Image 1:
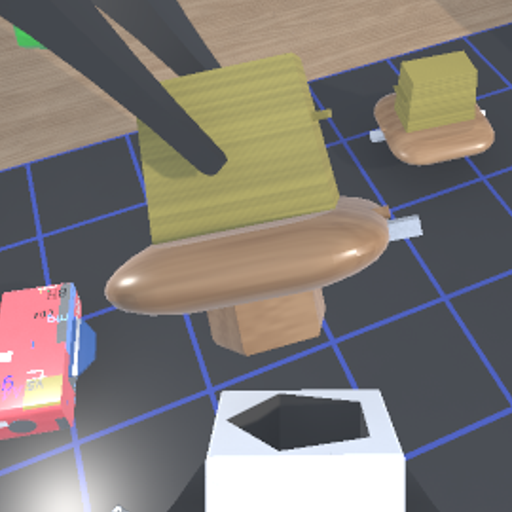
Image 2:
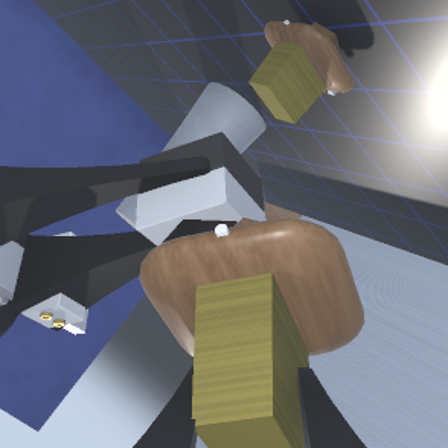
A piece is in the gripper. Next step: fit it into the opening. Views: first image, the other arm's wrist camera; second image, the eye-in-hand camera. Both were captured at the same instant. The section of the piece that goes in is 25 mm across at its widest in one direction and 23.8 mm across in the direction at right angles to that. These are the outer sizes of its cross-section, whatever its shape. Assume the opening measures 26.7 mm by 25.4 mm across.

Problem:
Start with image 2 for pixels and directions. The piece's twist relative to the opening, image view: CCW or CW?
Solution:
CW
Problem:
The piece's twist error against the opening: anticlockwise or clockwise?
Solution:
The twist error is clockwise.
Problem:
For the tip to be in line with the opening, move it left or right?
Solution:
left
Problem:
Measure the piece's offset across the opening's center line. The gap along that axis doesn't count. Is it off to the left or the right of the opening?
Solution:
right
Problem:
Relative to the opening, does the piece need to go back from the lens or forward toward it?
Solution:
Back from the lens, 12.7 mm.
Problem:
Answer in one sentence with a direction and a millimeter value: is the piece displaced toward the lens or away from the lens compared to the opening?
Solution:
It is displaced 12.7 mm toward the lens.
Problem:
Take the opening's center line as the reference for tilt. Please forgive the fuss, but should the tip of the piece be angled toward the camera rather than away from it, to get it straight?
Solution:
Yes
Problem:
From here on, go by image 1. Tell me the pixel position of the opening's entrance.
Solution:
[302, 419]
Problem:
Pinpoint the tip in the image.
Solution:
[274, 333]
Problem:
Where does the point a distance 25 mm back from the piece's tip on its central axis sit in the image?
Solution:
[249, 215]
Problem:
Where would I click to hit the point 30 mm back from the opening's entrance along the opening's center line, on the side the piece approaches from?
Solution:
[302, 252]
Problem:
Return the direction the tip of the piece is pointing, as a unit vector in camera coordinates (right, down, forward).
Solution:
[0.21, 0.98, -0.03]
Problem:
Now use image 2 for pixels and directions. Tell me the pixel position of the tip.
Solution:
[256, 245]
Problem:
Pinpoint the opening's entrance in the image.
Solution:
[204, 238]
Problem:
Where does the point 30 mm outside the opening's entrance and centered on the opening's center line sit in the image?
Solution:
[207, 335]
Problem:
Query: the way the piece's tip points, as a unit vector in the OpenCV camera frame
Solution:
[0.01, -0.59, 0.81]
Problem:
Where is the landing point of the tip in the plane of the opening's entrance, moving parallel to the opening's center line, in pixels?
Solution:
[253, 214]
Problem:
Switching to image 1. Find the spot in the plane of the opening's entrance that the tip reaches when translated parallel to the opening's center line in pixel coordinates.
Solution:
[274, 383]
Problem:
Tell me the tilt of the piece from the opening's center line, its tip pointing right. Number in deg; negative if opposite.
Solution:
+12
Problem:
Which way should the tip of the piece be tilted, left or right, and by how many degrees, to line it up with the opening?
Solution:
Left, 12 degrees
